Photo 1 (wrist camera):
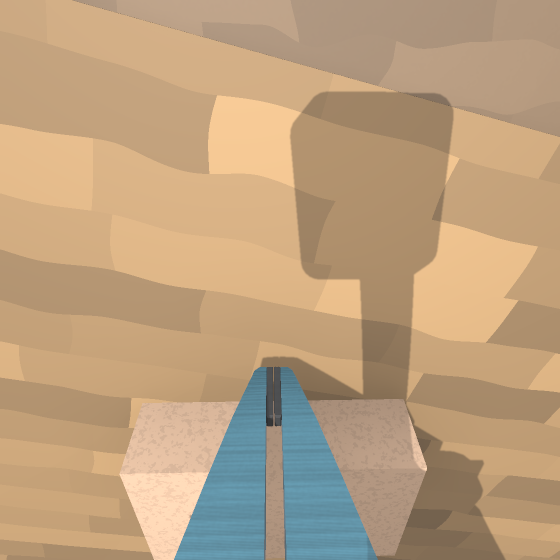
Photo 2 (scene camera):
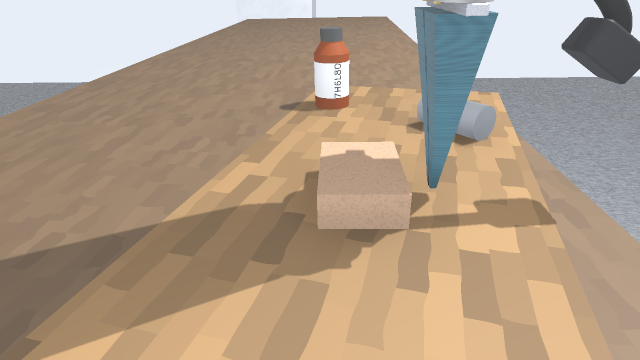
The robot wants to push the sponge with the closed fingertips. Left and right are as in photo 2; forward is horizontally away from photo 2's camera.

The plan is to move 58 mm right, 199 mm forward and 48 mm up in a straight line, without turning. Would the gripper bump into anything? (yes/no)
no
